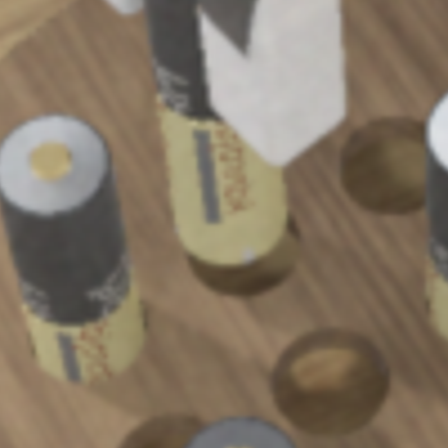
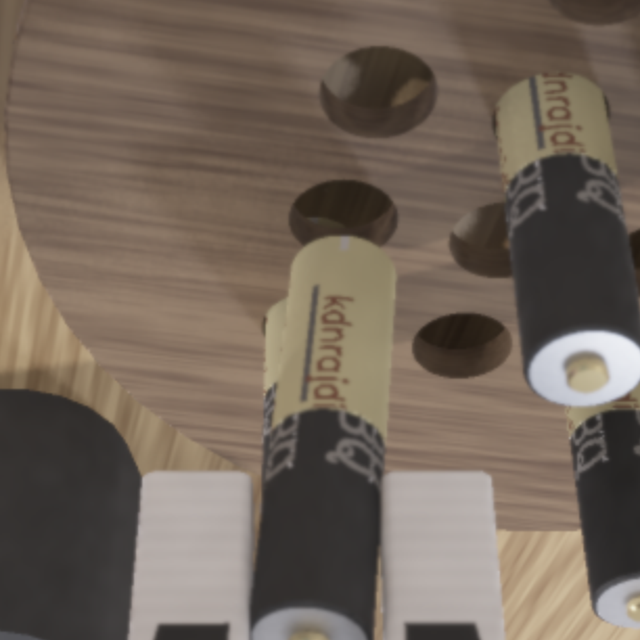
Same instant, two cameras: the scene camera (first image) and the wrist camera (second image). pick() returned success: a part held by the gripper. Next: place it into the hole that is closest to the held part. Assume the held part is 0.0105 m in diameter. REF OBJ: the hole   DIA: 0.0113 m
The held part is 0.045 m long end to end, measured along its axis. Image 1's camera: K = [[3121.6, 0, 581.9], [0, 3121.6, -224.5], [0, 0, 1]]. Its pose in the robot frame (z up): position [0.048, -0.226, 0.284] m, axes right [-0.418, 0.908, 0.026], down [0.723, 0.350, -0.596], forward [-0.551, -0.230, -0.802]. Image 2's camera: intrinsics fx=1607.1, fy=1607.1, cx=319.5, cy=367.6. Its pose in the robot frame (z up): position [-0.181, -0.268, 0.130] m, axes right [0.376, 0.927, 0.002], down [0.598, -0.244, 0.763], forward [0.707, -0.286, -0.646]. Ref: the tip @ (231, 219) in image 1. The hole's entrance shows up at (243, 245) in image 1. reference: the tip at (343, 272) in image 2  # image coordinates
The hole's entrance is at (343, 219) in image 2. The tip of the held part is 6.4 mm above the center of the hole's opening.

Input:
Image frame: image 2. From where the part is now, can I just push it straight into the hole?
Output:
No. Tilt the part's back end 4° to the right and 3° away from the viewer, pivoting on its tip. Shift the part 1.0 mm toward the viewer. Then slide it straight in.
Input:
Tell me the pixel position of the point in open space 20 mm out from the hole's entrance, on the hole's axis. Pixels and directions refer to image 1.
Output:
(230, 142)
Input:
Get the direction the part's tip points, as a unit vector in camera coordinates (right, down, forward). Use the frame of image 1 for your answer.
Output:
[-0.01, 0.67, 0.74]
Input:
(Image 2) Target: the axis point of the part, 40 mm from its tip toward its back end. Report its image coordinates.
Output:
(313, 601)
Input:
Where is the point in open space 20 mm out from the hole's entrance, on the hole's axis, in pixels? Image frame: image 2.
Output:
(345, 368)
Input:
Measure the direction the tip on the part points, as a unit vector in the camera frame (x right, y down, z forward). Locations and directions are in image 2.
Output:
[0.07, -0.73, 0.68]
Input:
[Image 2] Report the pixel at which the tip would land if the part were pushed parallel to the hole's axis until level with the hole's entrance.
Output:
(343, 226)
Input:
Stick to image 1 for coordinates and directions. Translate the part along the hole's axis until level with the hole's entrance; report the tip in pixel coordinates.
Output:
(235, 251)
